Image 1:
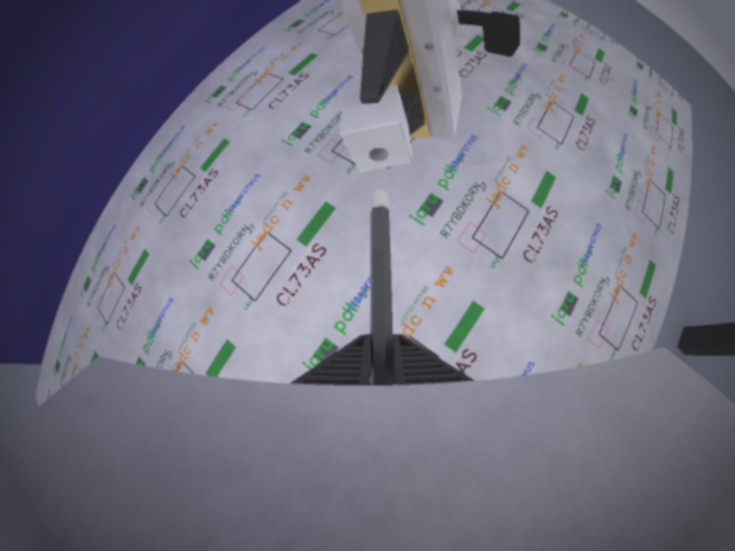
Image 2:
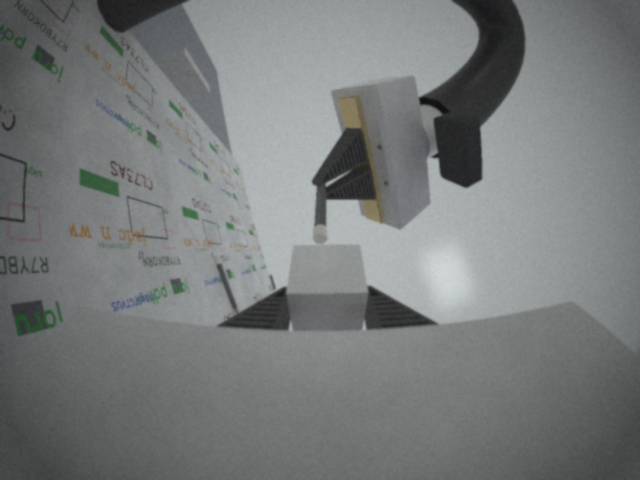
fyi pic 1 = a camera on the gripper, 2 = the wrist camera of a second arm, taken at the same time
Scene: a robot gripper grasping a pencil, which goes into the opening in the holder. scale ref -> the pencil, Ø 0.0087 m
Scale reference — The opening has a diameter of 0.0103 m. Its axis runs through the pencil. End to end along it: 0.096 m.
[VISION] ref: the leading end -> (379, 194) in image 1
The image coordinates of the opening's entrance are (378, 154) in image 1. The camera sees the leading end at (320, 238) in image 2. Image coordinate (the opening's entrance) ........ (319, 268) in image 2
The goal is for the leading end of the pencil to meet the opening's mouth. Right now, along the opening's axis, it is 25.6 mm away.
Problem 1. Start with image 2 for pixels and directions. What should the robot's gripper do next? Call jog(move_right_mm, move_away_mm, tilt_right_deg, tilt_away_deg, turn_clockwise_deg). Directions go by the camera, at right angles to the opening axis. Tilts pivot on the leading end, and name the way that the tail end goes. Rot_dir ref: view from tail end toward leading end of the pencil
jog(-0.1, -0.2, 0, 0, 0)
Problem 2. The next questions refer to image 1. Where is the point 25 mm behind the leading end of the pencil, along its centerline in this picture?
(380, 241)
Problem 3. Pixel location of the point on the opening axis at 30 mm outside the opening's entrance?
(379, 201)
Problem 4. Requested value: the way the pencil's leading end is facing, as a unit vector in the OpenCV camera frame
[0.00, -0.93, 0.38]
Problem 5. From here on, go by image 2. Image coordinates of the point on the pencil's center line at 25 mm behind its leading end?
(320, 216)
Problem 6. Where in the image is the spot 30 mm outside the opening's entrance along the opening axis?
(320, 234)
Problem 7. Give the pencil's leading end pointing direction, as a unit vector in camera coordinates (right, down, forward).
[0.00, 0.57, -0.82]
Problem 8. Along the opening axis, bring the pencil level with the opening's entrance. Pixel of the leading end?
(319, 268)
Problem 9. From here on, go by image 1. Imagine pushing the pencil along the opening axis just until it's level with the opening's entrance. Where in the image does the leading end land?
(378, 154)
